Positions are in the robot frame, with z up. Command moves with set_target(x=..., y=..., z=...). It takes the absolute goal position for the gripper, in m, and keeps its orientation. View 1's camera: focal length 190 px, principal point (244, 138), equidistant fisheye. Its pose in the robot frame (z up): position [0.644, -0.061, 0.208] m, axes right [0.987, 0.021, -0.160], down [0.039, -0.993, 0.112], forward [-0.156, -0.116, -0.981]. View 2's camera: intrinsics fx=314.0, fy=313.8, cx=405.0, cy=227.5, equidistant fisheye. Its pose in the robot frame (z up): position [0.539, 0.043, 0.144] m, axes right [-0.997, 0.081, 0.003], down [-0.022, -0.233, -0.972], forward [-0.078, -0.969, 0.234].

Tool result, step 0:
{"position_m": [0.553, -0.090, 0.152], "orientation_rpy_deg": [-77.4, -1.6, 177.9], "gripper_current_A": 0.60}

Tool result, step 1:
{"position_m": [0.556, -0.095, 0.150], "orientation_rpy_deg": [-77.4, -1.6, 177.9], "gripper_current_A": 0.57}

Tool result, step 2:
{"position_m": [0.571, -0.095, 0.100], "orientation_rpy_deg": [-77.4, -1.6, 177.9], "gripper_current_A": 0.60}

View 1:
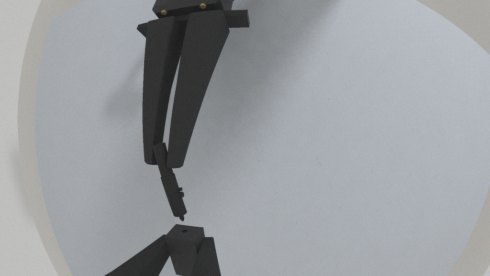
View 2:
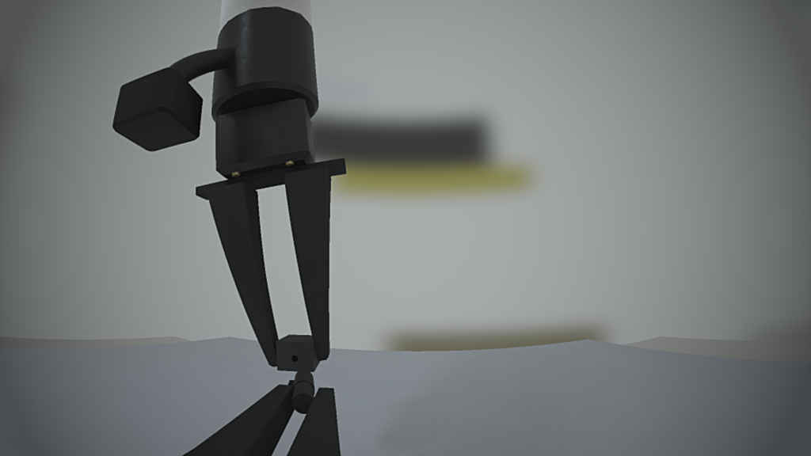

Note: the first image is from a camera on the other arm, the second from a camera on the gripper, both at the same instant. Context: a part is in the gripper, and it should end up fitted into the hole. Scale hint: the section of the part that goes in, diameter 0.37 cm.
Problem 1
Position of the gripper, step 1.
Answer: [0.556, -0.095, 0.150]

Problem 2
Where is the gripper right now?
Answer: [0.571, -0.095, 0.100]
